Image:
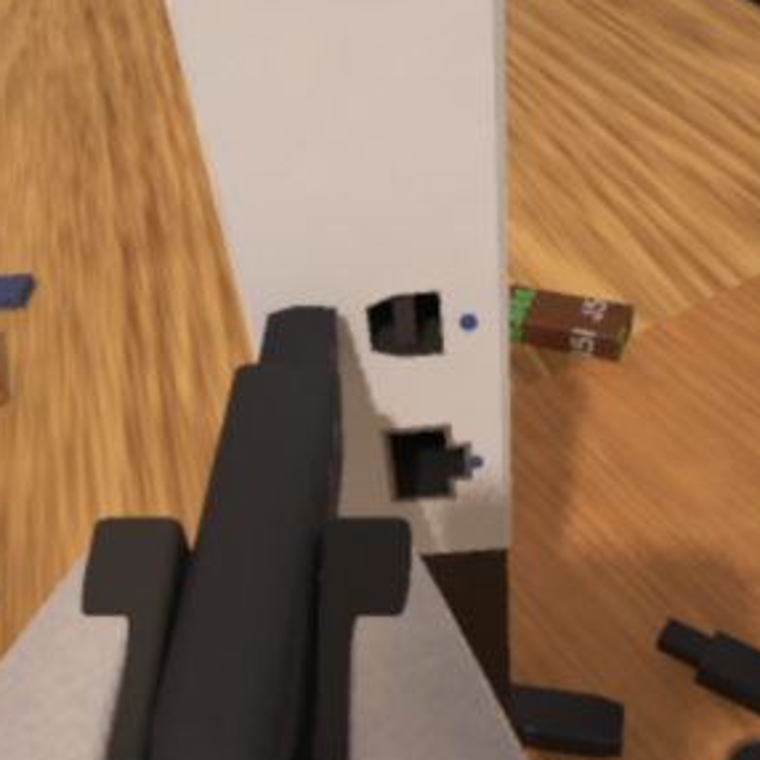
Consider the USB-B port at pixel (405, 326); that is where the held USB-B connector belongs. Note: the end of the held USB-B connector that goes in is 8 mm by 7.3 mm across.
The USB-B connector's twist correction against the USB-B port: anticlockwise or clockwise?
The twist correction is anticlockwise.

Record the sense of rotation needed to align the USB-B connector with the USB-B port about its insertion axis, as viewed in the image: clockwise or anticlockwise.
anticlockwise

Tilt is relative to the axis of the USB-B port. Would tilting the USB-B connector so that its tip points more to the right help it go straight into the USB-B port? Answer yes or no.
no

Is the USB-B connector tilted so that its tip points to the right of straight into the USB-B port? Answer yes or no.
yes

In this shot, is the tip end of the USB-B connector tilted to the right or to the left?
It's tilted to the right.

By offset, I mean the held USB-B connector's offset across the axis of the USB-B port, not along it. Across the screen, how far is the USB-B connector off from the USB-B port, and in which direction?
11 mm to the left
